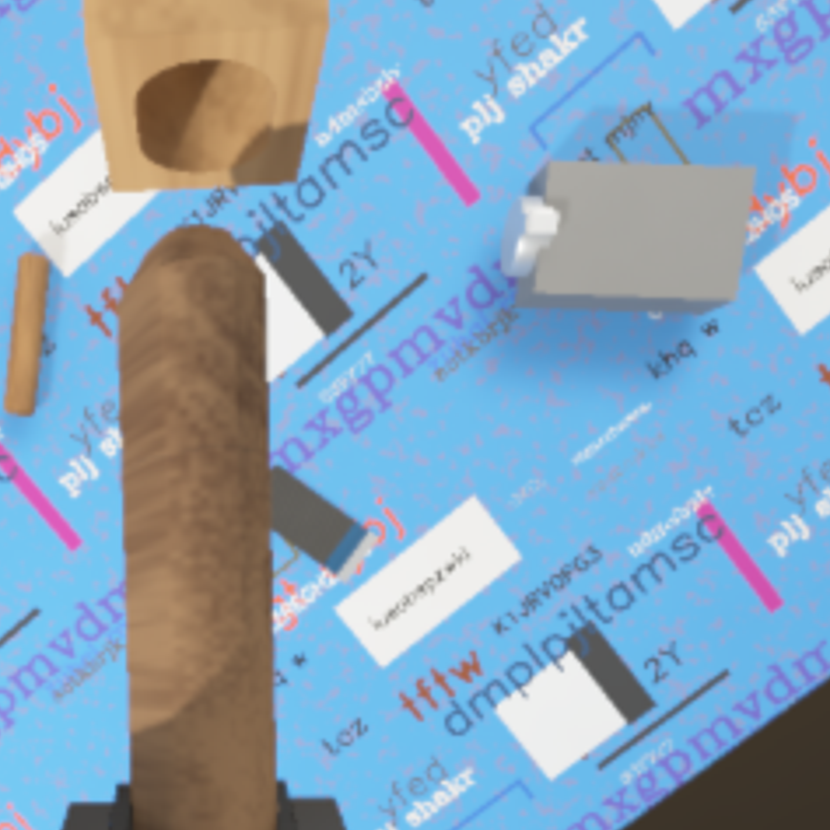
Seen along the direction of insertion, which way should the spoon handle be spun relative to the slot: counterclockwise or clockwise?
It should be spun counterclockwise.
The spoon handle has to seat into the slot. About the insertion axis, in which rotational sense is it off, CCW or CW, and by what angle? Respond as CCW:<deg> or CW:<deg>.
CW:27
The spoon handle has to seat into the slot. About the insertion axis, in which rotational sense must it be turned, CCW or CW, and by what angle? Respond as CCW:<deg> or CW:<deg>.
CCW:27
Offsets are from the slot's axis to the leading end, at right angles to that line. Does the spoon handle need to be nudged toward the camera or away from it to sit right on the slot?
Toward it
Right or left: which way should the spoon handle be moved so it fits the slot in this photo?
right
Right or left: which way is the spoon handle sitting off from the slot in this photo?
left
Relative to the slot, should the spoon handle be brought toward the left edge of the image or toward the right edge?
It should be brought toward the right edge.
